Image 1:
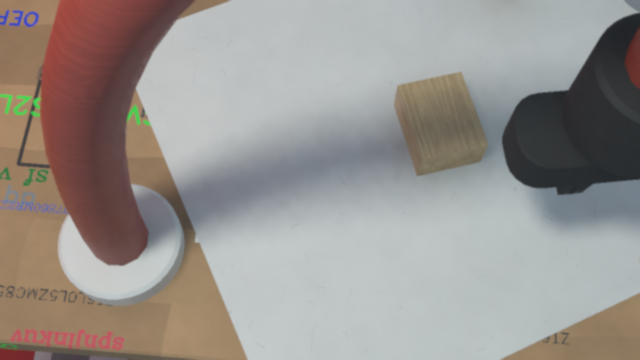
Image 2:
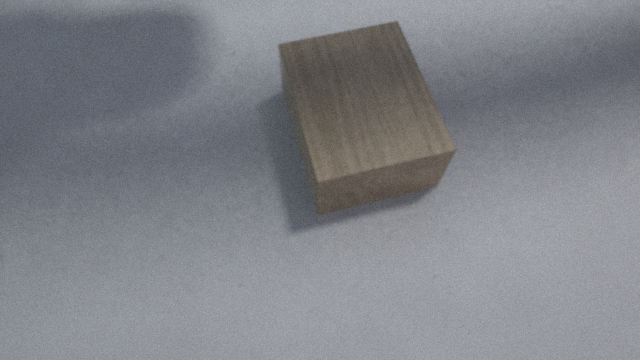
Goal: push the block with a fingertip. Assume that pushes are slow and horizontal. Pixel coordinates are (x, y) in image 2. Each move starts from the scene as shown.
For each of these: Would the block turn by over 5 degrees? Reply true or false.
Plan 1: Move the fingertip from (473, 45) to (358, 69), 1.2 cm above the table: true
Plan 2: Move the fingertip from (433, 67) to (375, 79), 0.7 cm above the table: true
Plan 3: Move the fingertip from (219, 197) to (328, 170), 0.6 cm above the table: true
